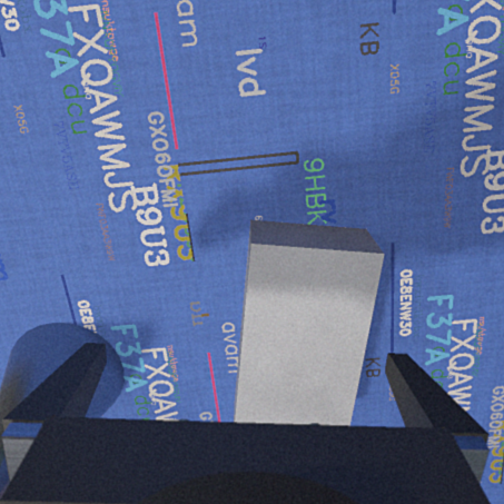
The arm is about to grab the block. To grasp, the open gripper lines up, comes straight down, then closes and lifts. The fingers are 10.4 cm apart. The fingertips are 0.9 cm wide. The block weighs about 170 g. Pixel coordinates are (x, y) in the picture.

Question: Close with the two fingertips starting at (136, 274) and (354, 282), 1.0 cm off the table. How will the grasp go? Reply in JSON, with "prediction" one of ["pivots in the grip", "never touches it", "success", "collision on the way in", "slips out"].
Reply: {"prediction": "collision on the way in"}
